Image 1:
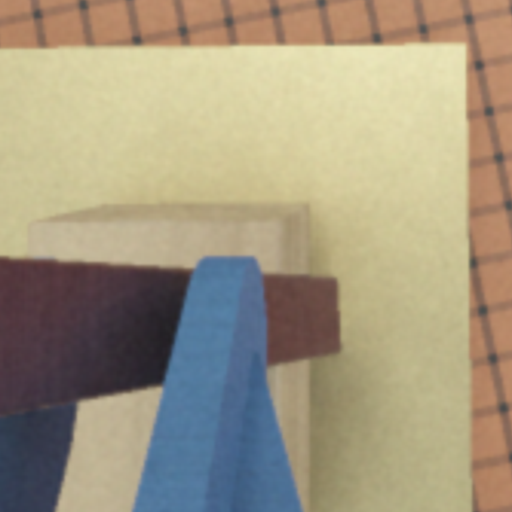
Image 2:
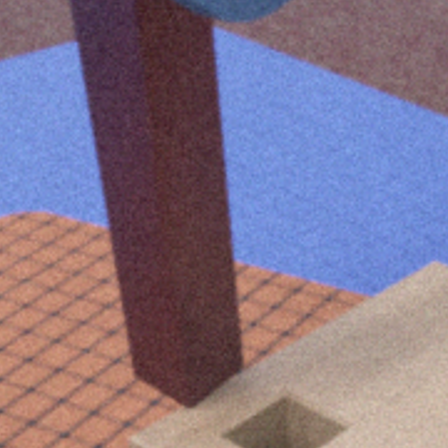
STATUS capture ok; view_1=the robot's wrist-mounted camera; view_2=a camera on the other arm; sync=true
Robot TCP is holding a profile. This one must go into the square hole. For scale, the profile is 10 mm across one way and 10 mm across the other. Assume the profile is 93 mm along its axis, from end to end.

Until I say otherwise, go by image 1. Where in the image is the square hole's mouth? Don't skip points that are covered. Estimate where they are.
(182, 317)
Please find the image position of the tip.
(302, 317)
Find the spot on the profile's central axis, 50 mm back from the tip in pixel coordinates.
(166, 325)
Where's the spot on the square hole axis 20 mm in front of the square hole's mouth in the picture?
(149, 342)
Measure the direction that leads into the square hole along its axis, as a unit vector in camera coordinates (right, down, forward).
[0.02, 0.12, 0.99]
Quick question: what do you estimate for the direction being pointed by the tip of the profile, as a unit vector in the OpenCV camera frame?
[0.18, 0.24, 0.95]
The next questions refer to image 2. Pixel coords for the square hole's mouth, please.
(284, 428)
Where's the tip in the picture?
(189, 369)
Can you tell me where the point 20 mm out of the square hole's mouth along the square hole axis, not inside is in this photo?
(271, 276)
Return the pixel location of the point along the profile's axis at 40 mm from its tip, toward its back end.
(152, 88)
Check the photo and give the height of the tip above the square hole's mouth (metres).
0.002 m
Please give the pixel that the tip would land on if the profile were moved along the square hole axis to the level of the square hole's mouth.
(190, 380)
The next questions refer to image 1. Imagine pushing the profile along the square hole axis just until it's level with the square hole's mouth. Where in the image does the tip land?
(304, 315)
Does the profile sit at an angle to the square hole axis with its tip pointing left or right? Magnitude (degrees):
right, 9°
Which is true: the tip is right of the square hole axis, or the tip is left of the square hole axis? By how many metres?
right, 0.016 m
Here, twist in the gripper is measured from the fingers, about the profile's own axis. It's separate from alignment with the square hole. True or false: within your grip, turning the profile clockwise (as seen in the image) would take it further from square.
False
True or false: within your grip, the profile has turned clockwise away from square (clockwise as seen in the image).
False
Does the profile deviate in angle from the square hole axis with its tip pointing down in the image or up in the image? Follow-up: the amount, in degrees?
down, 7°
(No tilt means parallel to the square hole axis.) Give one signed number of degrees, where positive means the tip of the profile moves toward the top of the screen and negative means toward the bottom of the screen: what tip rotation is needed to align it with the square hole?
7
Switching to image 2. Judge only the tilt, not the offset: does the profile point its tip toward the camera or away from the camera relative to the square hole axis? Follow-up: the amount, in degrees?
away, 12°
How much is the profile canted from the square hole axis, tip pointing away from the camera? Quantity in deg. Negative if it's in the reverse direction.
+12
